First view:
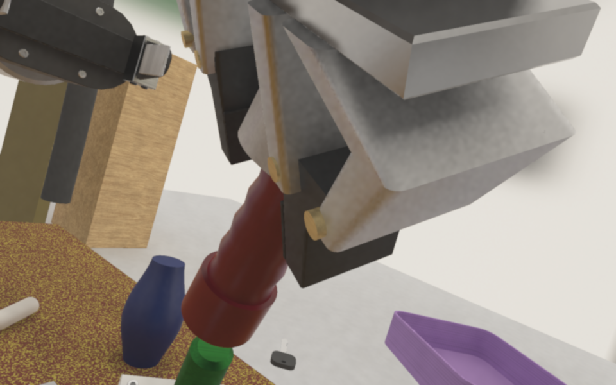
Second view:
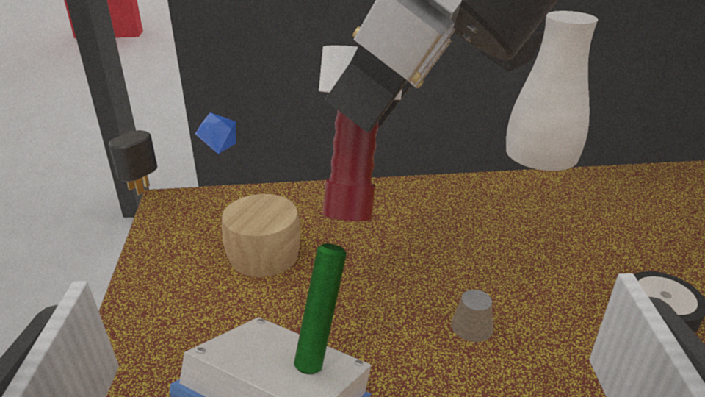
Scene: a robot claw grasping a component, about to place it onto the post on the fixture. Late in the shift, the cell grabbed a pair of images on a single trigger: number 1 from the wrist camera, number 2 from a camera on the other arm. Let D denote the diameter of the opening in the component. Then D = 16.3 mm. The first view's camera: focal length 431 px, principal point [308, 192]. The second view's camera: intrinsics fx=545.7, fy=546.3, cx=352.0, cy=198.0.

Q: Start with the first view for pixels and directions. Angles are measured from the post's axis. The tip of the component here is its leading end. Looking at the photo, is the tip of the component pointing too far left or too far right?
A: It's pointing too far left.
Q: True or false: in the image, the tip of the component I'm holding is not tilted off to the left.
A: False
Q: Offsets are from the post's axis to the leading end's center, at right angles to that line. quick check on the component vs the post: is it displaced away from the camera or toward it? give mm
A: toward the camera, 2.5 mm
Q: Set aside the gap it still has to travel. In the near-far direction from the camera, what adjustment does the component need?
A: Move it farther from the camera.
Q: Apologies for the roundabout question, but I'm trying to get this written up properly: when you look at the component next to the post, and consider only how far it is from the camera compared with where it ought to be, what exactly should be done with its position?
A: Move it farther from the camera
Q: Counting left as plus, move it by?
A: -2.7 mm
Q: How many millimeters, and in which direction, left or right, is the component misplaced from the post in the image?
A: 2.7 mm, left
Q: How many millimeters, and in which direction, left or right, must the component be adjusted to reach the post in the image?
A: 2.7 mm, right
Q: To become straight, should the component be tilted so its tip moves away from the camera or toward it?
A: It should be tilted so its tip moves away from the camera.
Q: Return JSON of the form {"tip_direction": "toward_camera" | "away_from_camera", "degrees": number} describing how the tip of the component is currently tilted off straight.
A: {"tip_direction": "toward_camera", "degrees": 3}
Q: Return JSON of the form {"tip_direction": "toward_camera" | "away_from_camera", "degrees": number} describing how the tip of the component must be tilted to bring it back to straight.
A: {"tip_direction": "away_from_camera", "degrees": 3}
